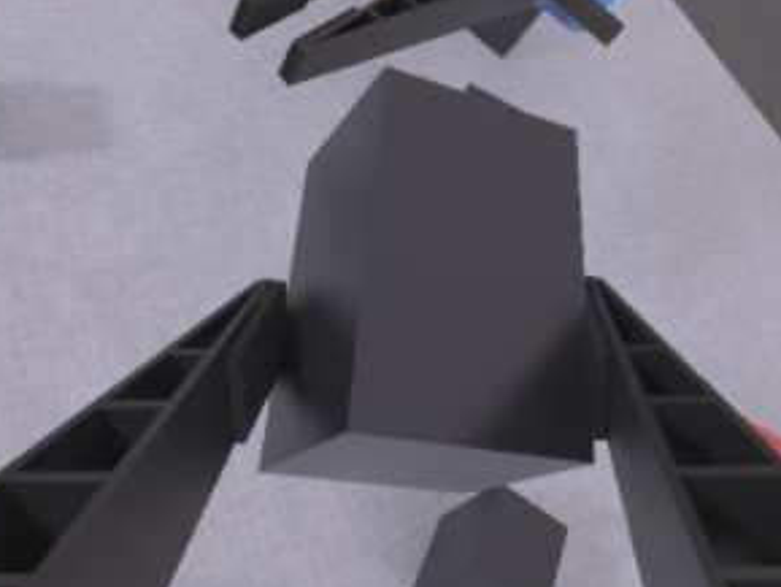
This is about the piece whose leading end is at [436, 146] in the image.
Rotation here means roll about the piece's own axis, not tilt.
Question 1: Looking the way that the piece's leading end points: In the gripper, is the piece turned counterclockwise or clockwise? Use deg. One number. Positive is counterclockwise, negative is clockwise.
-30

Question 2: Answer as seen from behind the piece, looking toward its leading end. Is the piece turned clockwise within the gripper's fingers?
Yes
